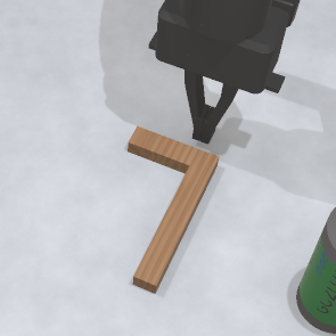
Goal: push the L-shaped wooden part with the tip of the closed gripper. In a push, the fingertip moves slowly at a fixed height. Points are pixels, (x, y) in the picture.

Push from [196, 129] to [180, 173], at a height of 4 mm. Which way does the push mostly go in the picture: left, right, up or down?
down

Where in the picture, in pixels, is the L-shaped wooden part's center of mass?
[173, 197]

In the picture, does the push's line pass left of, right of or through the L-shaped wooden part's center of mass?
Through it

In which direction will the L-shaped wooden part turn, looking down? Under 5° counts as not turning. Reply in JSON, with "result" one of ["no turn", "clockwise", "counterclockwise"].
{"result": "no turn"}
